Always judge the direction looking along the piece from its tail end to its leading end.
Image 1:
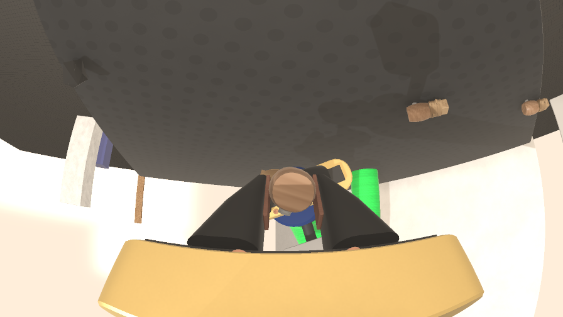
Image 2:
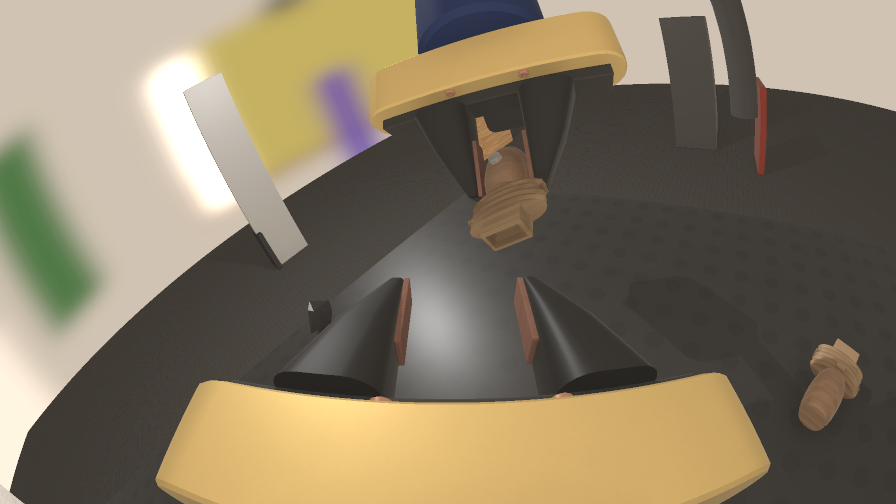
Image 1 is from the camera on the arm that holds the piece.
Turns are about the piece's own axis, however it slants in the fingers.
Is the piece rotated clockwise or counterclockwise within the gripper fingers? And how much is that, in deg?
Clockwise, 18 degrees
